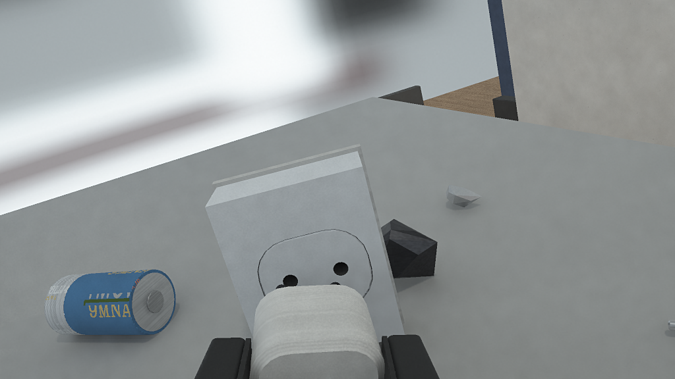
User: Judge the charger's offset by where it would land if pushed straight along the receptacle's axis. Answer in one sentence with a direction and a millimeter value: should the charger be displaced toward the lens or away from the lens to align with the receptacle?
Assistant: It should be displaced 2.8 mm toward the lens.
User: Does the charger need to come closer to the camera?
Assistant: Yes.
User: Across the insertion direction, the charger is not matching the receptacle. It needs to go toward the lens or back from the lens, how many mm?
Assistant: Toward the lens, 2.8 mm.
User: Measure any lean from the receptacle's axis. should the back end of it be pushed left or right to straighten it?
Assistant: left
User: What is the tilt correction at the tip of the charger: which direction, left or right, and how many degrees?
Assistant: Right, 4°
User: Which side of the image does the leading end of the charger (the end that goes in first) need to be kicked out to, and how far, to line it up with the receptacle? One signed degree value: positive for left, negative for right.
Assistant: -4°
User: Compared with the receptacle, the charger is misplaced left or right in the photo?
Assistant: Left
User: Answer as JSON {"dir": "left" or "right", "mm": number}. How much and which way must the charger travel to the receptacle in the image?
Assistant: {"dir": "right", "mm": 2.5}
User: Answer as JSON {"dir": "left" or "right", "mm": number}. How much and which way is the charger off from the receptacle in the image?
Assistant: {"dir": "left", "mm": 2.5}
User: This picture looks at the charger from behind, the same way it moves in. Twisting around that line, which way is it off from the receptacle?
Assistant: Clockwise.
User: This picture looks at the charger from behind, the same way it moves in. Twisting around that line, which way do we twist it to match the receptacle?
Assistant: Counterclockwise.
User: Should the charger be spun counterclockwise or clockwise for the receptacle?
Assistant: Counterclockwise
